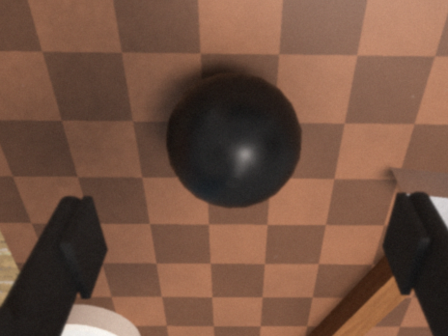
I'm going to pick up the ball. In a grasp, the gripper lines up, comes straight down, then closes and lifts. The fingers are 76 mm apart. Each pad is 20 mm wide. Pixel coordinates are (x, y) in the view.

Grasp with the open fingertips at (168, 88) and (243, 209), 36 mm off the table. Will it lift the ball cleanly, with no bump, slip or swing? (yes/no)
yes
